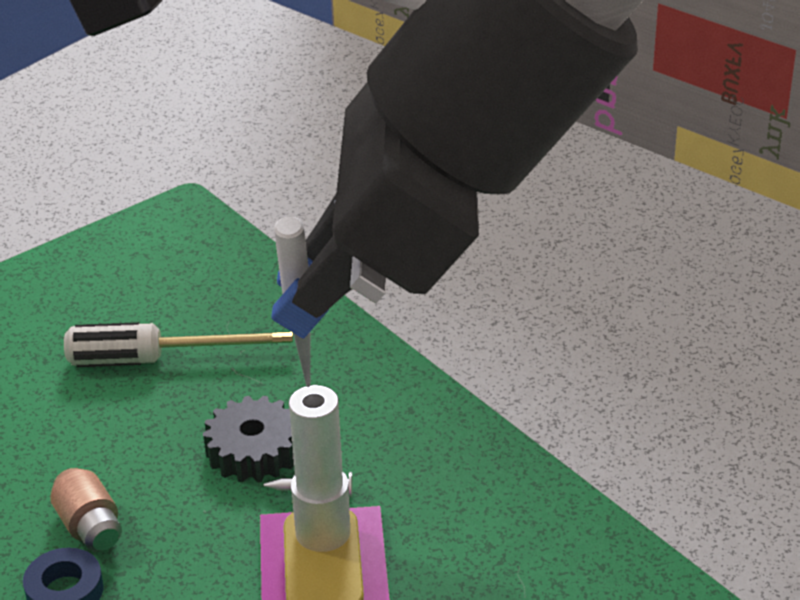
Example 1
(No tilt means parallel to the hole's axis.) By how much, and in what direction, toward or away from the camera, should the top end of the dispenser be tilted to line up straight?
11° away from the camera

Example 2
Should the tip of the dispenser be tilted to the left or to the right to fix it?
The tip should be tilted to the left.

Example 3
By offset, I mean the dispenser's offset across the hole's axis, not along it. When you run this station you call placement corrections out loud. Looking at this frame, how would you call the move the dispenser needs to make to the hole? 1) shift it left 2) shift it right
2

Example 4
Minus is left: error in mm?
-1.6 mm

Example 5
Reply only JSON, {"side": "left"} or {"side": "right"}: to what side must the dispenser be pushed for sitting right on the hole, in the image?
{"side": "right"}
